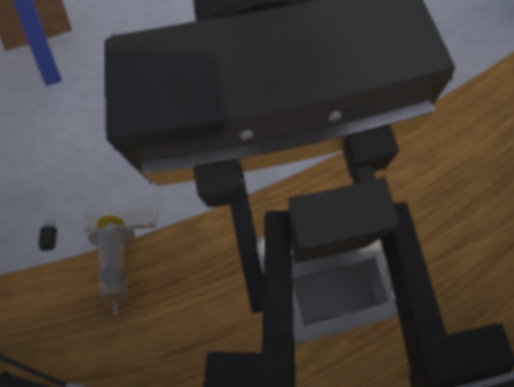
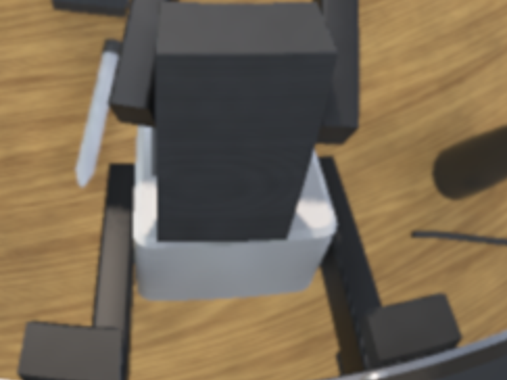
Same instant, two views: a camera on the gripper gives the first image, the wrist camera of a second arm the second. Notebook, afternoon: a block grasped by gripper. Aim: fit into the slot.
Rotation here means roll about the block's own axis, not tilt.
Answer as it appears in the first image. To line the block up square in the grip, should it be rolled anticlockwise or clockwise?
Clockwise
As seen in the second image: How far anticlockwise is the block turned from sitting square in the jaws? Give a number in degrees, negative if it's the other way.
9
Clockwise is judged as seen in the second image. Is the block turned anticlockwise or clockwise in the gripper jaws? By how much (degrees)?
9° anticlockwise
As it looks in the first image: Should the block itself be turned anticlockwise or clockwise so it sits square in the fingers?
Clockwise
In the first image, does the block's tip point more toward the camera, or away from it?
Away
